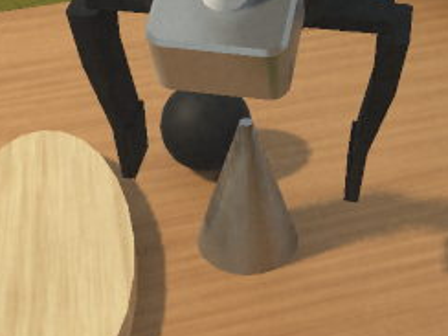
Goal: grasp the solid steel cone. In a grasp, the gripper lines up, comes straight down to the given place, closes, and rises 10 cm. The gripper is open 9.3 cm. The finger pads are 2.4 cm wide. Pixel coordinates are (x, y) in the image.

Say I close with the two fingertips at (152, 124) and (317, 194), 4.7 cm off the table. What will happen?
It's held firmly, and lifts cleanly.
